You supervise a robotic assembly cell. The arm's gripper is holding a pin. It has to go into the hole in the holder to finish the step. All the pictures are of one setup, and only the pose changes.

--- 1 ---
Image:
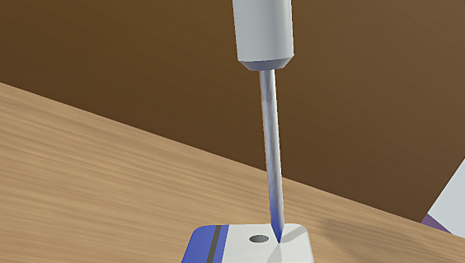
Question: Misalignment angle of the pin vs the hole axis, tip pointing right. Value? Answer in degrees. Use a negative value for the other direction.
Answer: 3
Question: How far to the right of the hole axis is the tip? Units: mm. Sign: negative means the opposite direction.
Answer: 4
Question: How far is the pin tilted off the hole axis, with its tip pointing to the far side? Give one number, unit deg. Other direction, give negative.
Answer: 4
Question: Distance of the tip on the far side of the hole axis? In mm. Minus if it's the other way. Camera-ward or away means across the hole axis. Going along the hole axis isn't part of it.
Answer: -3
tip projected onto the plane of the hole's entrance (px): (279, 243)

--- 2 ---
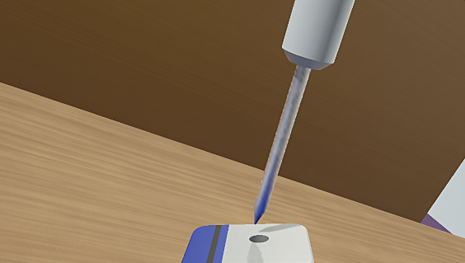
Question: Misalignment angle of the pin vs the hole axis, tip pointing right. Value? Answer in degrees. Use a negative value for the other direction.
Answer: -17
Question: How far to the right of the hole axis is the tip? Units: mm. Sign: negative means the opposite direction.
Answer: -1
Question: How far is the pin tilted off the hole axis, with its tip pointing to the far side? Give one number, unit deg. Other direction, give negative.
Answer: 8
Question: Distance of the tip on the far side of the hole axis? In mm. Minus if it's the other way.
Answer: 3
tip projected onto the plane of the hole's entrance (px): (255, 233)
